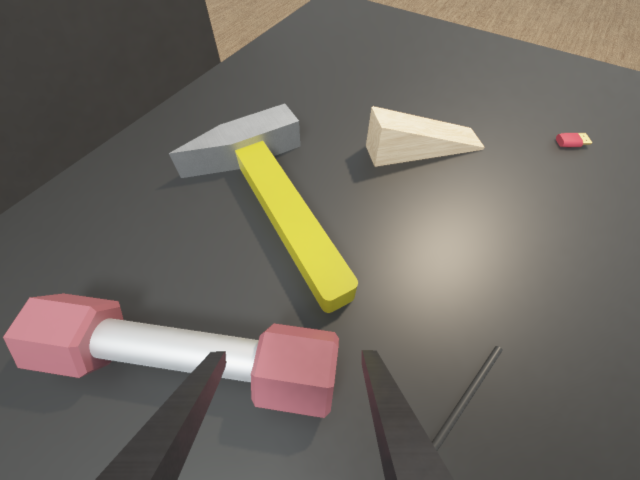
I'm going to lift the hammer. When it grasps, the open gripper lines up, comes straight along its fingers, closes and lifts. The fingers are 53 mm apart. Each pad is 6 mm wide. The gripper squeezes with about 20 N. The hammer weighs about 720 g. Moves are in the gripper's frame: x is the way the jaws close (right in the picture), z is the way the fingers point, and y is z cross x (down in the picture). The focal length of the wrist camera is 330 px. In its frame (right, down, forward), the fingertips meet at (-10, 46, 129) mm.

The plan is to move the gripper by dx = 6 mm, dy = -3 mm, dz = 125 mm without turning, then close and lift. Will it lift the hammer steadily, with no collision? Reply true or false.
false

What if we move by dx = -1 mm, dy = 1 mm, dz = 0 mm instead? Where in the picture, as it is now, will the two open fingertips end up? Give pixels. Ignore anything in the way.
(223, 359) and (358, 358)

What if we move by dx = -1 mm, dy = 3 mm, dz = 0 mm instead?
(225, 364) and (359, 363)

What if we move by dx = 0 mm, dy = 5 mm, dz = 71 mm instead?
(259, 299) and (346, 298)

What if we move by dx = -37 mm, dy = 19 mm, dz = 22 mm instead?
(161, 368) and (275, 367)
